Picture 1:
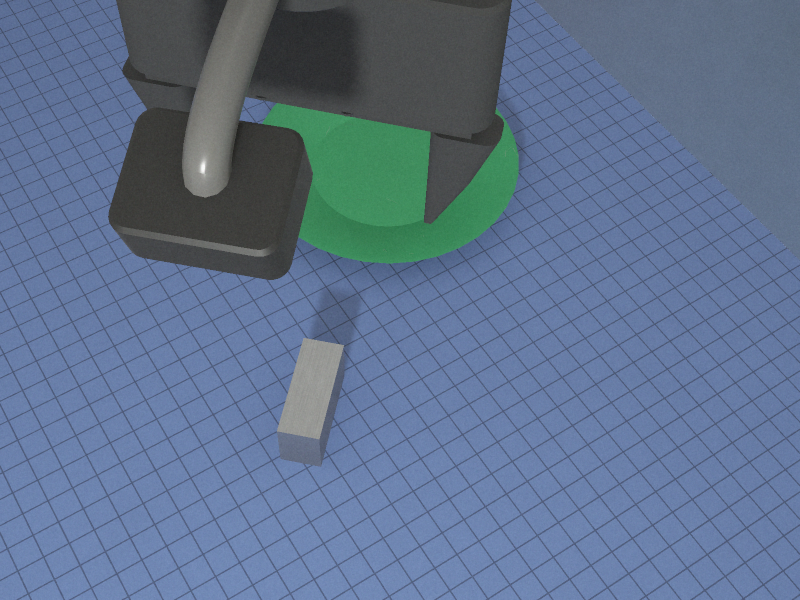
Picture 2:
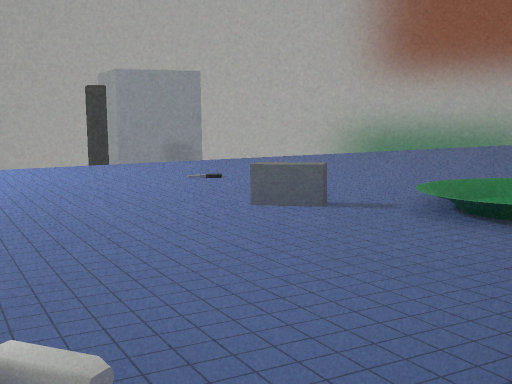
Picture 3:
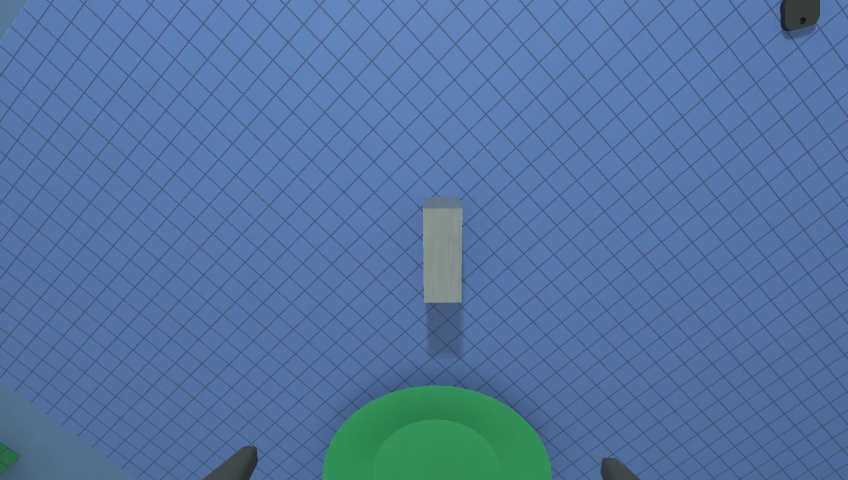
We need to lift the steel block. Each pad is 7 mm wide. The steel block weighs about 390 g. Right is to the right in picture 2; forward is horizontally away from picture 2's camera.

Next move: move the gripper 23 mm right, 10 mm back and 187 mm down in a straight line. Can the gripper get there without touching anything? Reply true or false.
true
